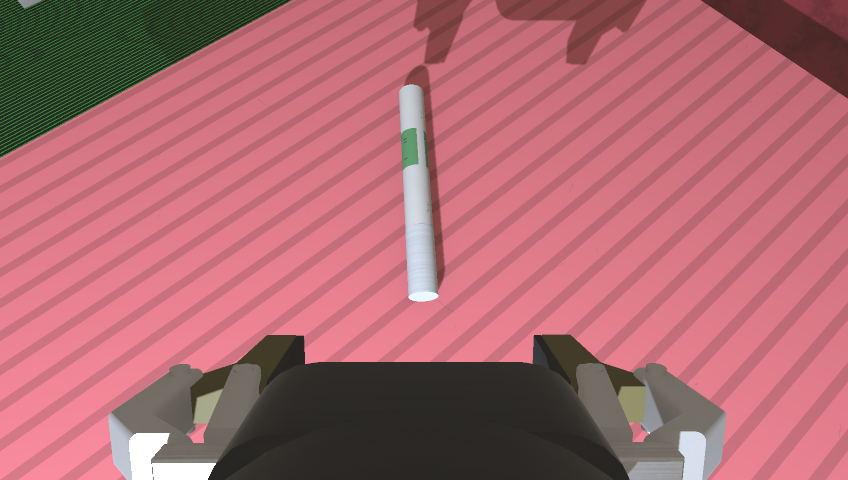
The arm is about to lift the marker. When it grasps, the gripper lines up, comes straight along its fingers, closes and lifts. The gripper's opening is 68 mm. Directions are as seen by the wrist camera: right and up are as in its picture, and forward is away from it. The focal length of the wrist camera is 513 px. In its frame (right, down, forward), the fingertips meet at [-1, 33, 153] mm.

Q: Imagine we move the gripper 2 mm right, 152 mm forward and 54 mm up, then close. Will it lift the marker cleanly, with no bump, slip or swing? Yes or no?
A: Yes

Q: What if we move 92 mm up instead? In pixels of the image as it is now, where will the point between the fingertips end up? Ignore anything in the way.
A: [419, 40]

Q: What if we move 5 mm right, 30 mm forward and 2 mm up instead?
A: [433, 325]
